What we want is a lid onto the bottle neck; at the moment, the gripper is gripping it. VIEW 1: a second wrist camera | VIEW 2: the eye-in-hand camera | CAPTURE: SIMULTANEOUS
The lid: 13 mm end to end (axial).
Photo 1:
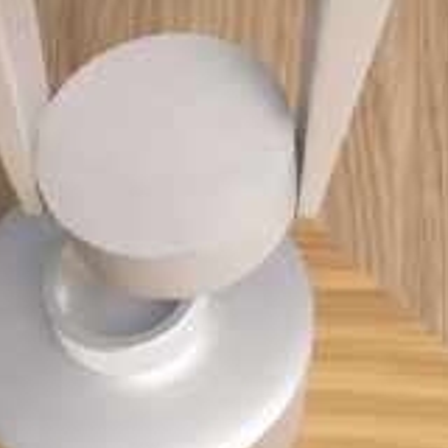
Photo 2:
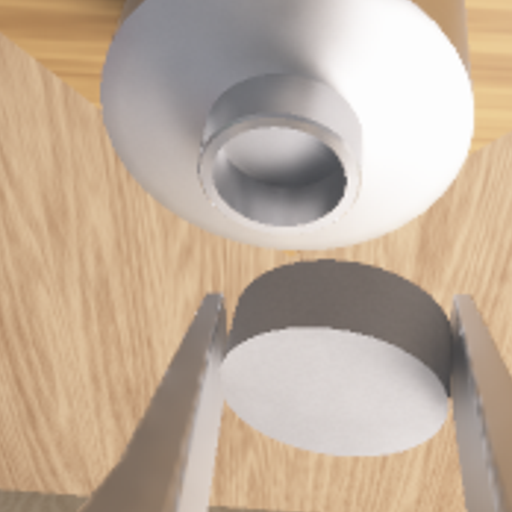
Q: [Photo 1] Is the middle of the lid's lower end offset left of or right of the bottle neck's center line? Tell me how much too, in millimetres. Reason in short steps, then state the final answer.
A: Leading end at (178, 190), bottle neck at (121, 275)
Gap along the axis ≈ 31.8 mm
Pushed straight on, it lands at (191, 289)
Its miss has a component of 66.3 px right
Scale that way ≈ 5.51 px/mm
Offset = 66.3 / 5.51 = 12.0 mm
Final answer: 12.0 mm right
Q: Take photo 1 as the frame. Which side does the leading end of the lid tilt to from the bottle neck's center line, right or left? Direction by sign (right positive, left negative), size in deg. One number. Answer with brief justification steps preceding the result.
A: Leading end at (178, 190)
10 mm back along its center line: (165, 151)
If it were straight, that would be at (172, 150)
The difference has a component of 6.7 px left
At about 7.29 px/mm, that's 6.7 / 7.29 = 0.9 mm
Its rear end leans asin(0.9 / 10) = 5° that way, so its leading end points right
Final answer: 5
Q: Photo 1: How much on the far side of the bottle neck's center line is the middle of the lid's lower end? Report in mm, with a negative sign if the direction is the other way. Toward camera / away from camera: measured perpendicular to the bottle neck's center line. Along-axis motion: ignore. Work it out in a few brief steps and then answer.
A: Photo 1: leading end at (178, 190), bottle neck at (121, 275)
Photo 2: leading end at (343, 330), bottle neck at (279, 179)
Let g be the gap along the axis, d the offset away from photo 1's camera, and s the offset to the right in photo 1
s ≈ 12.0 mm
In photo 1 it looks 9.7 mm out along the axis: 0.49 g + 0.87 d - 0.07 s = 9.7
In photo 2 it looks 22.7 mm out along the axis: 0.69 g - 0.68 d - 0.26 s = 22.7
Solving: g = 31.7 mm, d = -5.8 mm
Final answer: -5.8
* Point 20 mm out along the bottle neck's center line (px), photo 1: (104, 217)
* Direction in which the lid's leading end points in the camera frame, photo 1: [0.15, 0.36, 0.92]
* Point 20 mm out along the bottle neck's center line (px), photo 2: (268, 260)
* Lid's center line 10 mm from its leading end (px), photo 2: (334, 381)
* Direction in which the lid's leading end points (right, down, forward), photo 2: [0.14, -0.74, 0.65]
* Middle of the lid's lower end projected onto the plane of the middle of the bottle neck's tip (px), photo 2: (350, 193)
